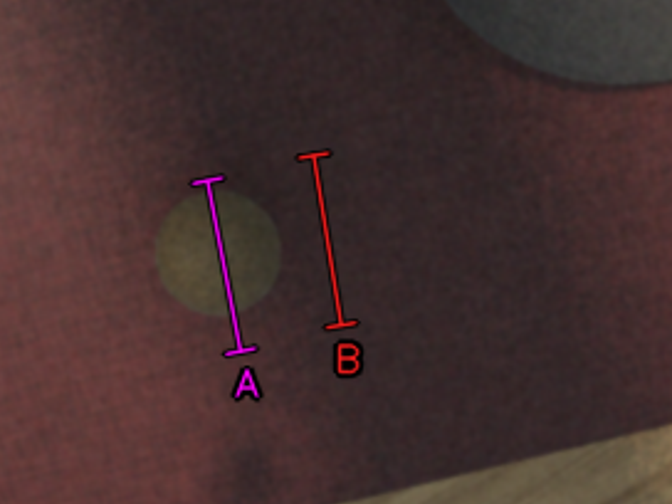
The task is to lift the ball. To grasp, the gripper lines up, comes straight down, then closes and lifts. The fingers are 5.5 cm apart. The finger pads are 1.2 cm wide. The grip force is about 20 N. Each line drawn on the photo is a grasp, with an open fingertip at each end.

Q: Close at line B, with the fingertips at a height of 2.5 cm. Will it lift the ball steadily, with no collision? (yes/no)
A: no
